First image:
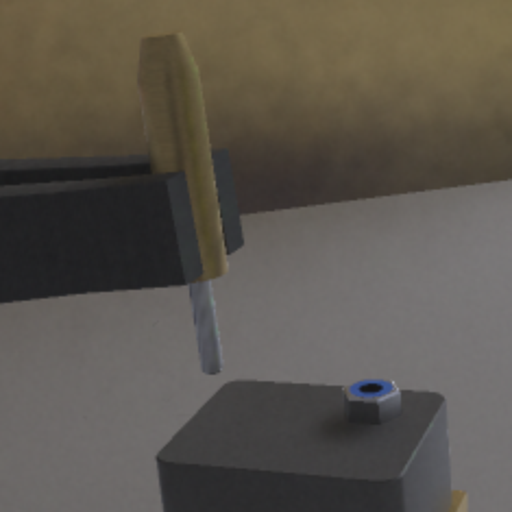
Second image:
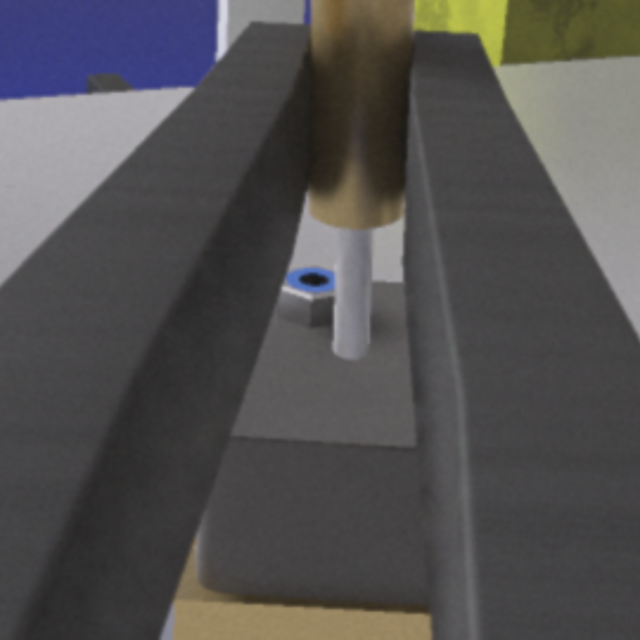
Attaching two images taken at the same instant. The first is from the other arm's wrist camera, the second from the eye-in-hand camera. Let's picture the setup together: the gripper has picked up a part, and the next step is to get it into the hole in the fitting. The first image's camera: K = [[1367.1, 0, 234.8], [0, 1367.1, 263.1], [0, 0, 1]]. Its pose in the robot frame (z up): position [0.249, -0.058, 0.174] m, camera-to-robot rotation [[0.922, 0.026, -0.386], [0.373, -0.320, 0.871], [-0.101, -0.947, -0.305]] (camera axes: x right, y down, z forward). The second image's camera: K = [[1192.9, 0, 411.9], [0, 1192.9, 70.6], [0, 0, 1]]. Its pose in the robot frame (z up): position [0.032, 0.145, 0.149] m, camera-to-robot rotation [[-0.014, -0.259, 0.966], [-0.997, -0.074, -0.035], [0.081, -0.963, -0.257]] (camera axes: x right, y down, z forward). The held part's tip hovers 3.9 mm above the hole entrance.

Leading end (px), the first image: [213, 371]
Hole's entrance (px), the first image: [371, 388]
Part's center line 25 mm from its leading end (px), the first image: [192, 235]
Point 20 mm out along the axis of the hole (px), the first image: [362, 279]
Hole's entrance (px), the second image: [314, 279]
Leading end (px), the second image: [350, 354]
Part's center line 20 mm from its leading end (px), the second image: [356, 191]
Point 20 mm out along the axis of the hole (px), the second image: [323, 139]
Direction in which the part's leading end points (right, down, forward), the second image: [-0.05, 0.95, 0.31]
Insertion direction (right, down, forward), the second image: [-0.08, 0.96, 0.26]
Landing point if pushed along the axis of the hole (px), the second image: [348, 384]
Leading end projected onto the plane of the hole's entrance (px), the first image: [215, 392]
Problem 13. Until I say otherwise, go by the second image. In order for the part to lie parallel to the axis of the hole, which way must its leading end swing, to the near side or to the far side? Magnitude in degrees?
Near side, 3°
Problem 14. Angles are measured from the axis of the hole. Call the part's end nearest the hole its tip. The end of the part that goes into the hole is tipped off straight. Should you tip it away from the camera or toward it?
toward
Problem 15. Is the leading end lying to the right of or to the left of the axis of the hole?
Right
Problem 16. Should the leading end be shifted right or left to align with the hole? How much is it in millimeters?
Left, 5 mm
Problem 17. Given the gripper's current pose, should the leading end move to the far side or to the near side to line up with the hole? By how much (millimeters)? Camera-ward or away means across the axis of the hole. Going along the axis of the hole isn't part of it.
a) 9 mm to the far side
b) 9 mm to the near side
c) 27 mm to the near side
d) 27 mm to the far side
d
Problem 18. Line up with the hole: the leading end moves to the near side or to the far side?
Far side
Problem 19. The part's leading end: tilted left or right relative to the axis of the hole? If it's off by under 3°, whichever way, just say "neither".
neither
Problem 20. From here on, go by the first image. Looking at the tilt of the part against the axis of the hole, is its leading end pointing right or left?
Right
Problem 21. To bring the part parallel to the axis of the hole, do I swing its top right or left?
Right
